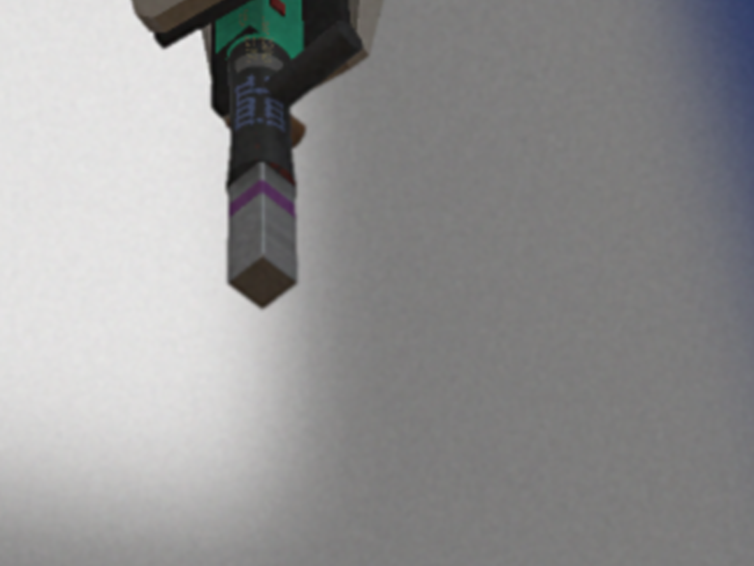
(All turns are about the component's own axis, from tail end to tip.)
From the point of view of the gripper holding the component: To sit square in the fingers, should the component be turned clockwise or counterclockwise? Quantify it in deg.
counterclockwise, 12°
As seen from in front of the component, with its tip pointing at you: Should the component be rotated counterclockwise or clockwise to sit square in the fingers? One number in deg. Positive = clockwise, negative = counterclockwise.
12
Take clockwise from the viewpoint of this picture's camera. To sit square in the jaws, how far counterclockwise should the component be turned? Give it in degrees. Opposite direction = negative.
-12
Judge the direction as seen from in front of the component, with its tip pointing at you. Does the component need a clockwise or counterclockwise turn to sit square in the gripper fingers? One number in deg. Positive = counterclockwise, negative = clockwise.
-12
